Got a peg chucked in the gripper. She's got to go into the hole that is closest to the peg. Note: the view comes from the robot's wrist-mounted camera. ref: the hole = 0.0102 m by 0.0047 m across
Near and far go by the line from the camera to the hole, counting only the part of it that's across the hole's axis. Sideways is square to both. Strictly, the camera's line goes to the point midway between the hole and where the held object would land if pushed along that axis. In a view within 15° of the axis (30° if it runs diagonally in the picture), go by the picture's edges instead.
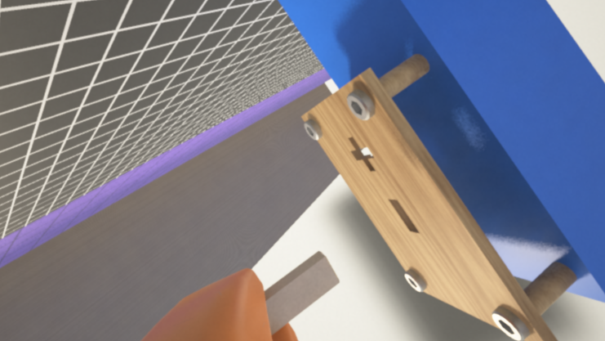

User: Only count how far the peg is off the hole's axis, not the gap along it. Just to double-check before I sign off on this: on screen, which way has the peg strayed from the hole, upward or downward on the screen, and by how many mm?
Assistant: Upward, 2 mm

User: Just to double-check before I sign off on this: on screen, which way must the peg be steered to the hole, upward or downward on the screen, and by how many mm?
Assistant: Downward, 2 mm

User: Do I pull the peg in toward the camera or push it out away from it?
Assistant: Pull it in toward the camera, 4 mm.

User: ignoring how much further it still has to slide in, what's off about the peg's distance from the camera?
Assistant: it's too far
